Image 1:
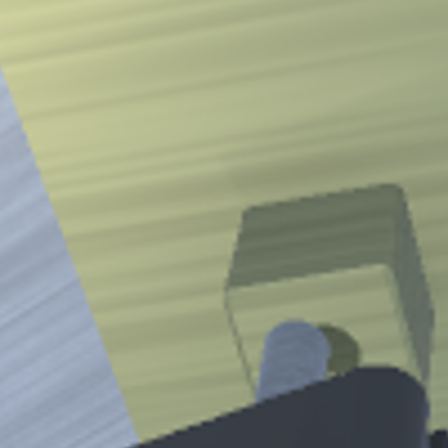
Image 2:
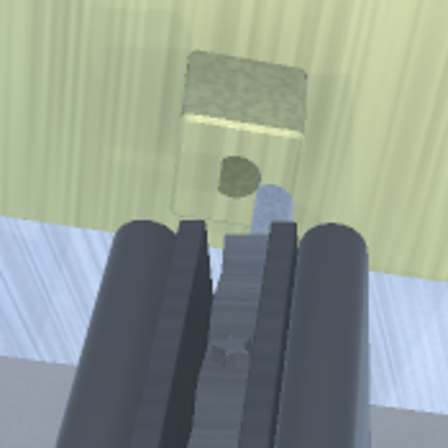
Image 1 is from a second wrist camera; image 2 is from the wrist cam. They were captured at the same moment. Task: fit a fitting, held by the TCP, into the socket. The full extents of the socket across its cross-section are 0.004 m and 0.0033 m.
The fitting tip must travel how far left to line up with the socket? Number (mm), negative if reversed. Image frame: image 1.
-1.7

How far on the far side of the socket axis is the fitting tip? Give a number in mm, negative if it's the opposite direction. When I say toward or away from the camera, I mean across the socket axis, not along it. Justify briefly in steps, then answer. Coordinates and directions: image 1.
Image 1: tip at [296, 345], socket at [325, 355]
Image 2: tip at [271, 202], socket at [235, 177]
Let g be the gap along the axis, d the offset away from image 1's camera, and s the offset to the right in image 1
s ≈ -1.7 mm
In image 1 it looks -0.3 mm out along the axis: 0.53 g + 0.85 d + 0.01 s = -0.3
In image 2 it looks 1.6 mm out along the axis: 0.57 g - 0.37 d + 0.74 s = 1.6
Solving: g = 3.4 mm, d = -2.5 mm
Answer: -2.5

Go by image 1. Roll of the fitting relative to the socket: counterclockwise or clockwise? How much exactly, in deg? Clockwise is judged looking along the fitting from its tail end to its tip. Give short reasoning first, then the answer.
Across its tip, its midline runs from [268, 356] to [325, 335]
Matched to the socket, that would run from [265, 350] to [328, 341]
So it's rolled about 12° counterclockwise
Answer: counterclockwise, 12 degrees
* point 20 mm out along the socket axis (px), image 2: [221, 340]
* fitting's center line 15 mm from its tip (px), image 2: [253, 322]
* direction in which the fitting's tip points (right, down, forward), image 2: [0.01, -0.68, 0.73]
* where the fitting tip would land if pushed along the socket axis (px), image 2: [272, 177]
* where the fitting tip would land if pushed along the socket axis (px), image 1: [302, 313]
